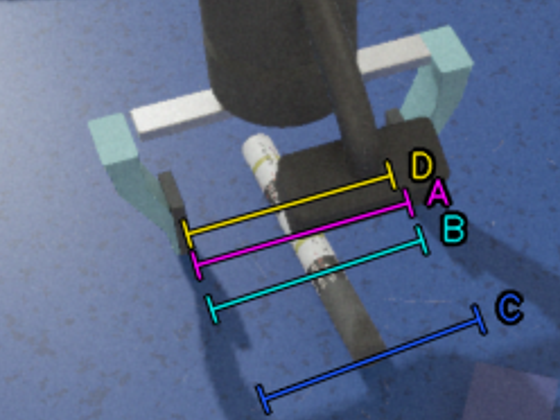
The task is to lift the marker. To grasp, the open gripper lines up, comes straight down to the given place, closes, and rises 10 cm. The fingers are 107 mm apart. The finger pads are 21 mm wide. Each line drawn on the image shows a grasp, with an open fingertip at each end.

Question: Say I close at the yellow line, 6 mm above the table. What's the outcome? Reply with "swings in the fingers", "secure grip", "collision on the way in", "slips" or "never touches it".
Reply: secure grip
